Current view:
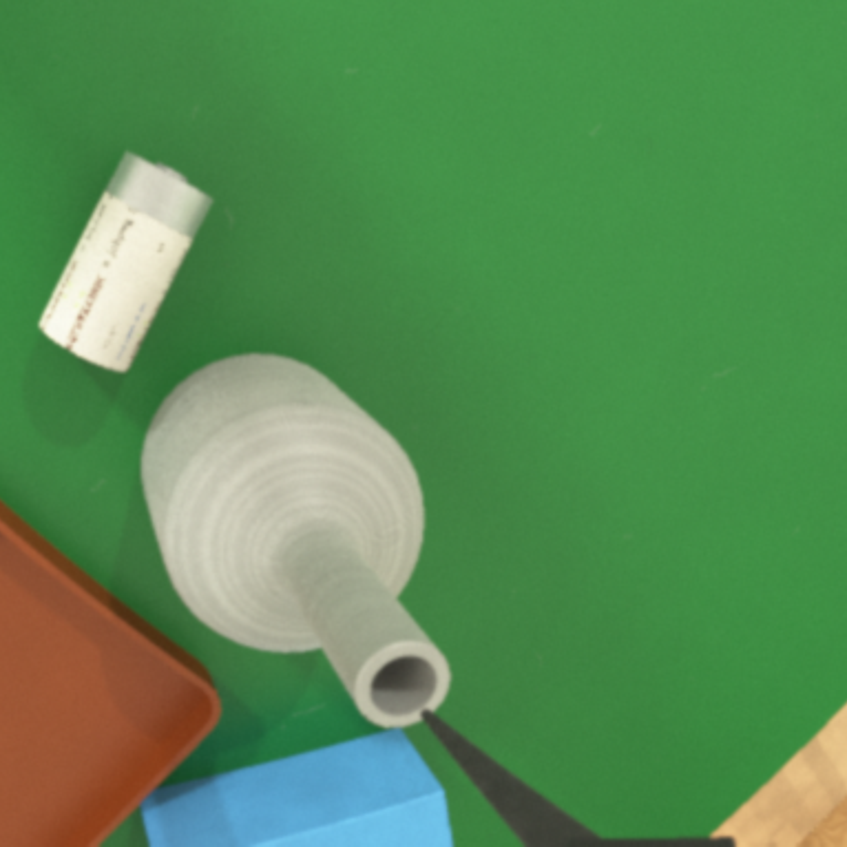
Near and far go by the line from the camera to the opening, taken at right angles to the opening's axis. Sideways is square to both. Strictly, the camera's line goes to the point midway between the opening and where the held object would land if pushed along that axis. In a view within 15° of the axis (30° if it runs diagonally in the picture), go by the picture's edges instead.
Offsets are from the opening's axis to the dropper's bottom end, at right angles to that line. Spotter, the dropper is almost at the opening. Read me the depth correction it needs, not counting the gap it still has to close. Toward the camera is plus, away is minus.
-2.1 mm
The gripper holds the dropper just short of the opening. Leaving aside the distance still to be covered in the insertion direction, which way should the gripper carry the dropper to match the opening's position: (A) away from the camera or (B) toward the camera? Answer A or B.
A
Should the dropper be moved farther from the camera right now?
Yes
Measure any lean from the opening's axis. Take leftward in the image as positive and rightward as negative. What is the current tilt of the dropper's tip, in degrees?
5°
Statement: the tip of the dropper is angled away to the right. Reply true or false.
false
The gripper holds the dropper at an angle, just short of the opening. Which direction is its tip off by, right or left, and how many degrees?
Left, 5 degrees
